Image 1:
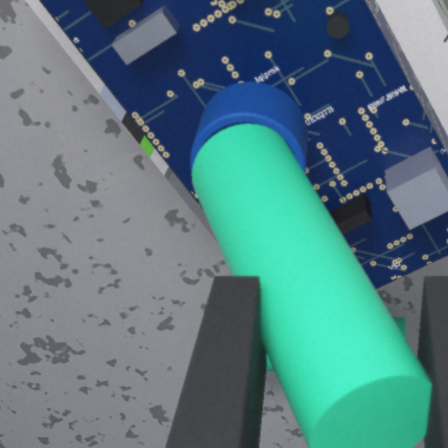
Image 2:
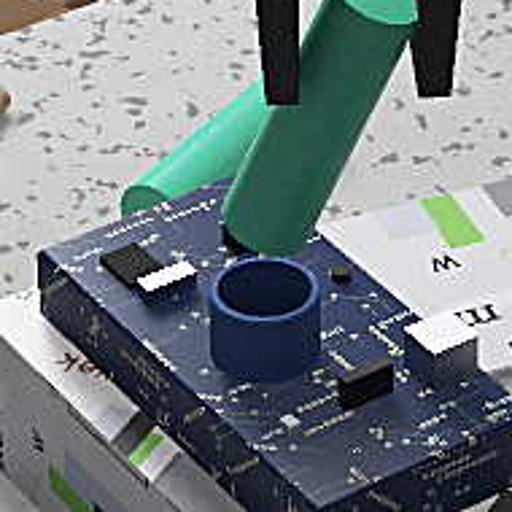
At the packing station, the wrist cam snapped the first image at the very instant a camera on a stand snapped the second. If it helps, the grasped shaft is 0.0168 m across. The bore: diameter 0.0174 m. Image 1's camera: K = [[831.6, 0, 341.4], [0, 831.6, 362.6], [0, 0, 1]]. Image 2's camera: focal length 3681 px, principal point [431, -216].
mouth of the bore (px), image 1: [247, 168]
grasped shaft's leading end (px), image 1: [242, 171]
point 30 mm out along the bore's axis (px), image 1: [230, 263]
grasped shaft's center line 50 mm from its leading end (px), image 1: [355, 387]
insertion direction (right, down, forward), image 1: [0.00, -0.65, 0.76]
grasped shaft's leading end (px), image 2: [264, 224]
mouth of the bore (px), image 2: [264, 288]
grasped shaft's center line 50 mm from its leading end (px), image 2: [365, 20]
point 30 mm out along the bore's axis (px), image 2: [263, 152]
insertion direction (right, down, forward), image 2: [-0.01, 0.88, 0.48]
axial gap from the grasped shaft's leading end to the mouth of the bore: 10.7 mm
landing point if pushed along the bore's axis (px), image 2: [265, 271]
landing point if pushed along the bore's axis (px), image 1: [248, 141]

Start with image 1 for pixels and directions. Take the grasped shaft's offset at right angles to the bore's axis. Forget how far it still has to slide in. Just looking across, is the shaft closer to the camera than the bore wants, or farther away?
closer

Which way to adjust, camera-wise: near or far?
Far.

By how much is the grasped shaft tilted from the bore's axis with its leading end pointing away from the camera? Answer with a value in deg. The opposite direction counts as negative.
-1

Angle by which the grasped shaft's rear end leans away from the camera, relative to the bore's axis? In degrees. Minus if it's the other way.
1

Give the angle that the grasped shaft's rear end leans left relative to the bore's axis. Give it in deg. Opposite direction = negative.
-22
